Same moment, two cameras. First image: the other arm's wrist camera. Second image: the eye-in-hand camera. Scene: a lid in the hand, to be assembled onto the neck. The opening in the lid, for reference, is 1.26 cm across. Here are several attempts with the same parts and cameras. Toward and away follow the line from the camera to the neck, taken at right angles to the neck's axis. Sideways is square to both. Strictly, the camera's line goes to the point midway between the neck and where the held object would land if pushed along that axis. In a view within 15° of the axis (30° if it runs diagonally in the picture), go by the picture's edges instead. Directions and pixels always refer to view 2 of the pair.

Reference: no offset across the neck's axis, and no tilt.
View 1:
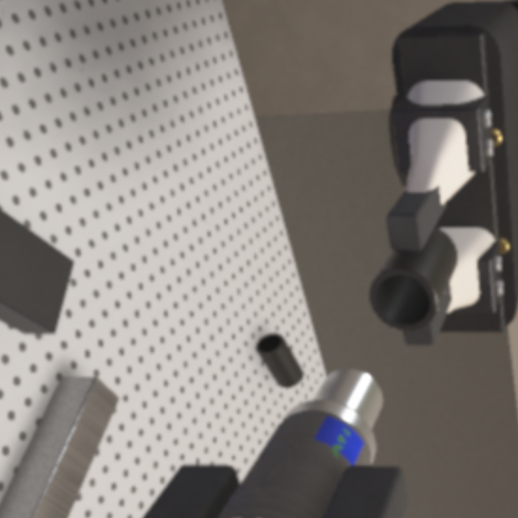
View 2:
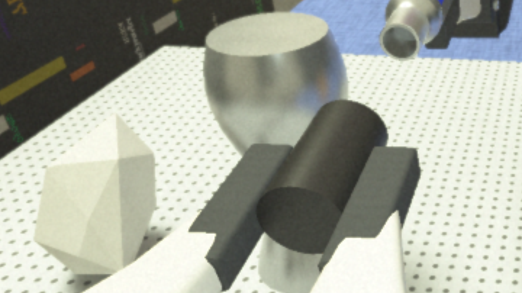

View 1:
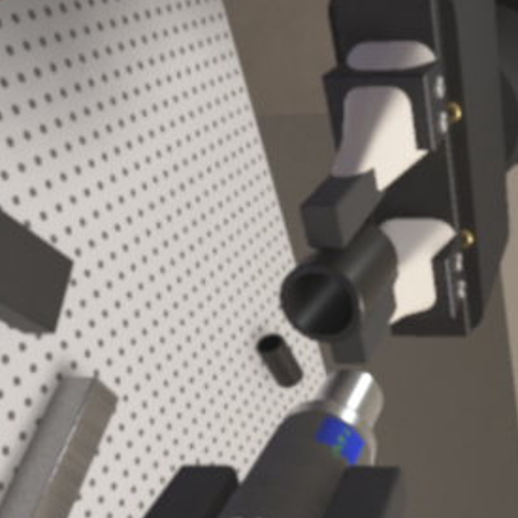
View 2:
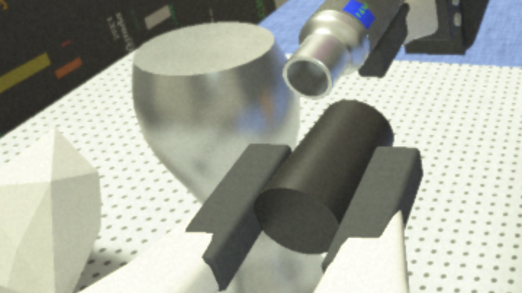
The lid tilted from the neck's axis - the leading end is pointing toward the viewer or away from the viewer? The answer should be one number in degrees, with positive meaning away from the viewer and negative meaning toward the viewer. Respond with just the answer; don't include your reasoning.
-2
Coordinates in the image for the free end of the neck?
[307, 78]
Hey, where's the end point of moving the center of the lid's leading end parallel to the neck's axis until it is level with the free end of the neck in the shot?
[372, 105]
